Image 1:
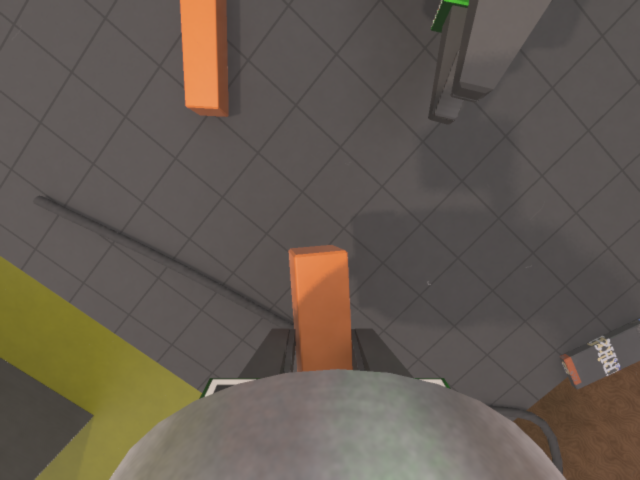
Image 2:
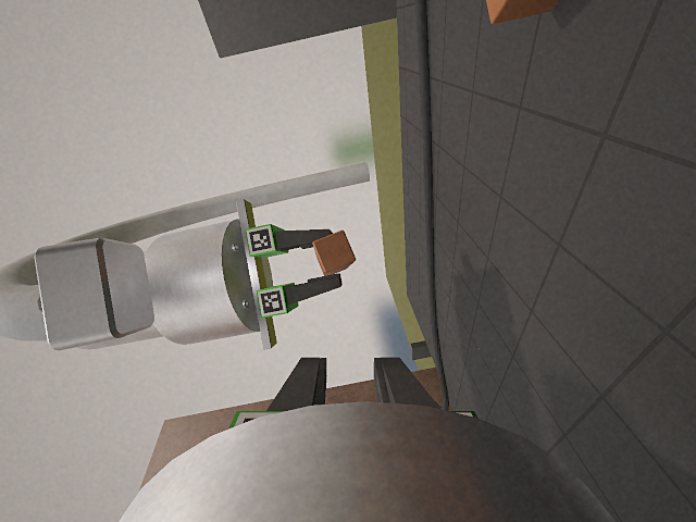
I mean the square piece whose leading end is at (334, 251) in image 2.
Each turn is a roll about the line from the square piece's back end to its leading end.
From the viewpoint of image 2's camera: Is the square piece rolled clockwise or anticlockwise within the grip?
Anticlockwise
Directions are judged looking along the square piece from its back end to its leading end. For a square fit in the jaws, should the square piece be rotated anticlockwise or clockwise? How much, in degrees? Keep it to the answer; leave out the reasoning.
Anticlockwise, 11.6 deg
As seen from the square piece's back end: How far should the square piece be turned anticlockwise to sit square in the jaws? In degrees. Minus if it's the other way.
11.6
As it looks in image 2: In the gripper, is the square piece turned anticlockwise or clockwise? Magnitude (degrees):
Anticlockwise, 11.6 deg
